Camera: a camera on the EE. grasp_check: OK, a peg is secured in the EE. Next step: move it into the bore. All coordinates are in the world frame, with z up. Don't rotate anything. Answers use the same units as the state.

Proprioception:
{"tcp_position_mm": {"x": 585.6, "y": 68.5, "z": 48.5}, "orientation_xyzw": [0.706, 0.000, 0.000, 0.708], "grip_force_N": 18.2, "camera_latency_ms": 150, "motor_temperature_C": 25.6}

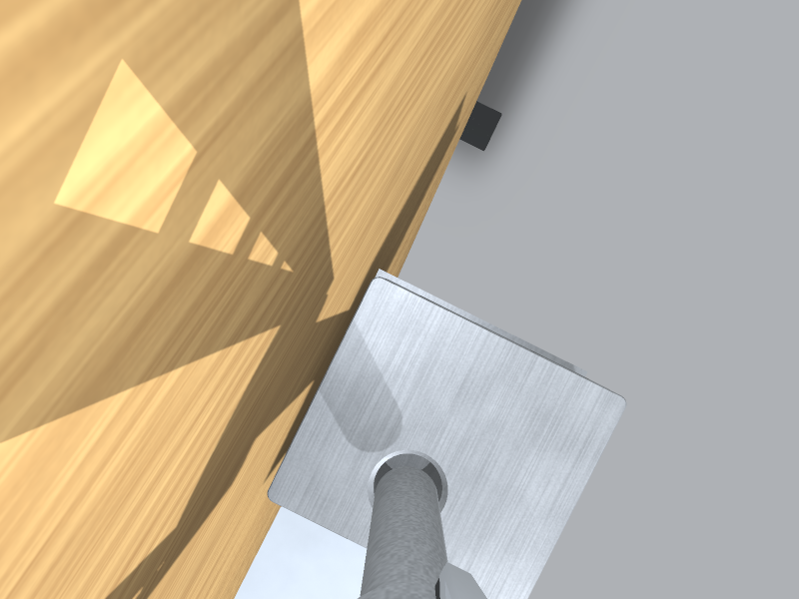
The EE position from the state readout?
{"x": 585.6, "y": 68.5, "z": 48.5}

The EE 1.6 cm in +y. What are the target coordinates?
{"x": 585.6, "y": 84.5, "z": 48.5}
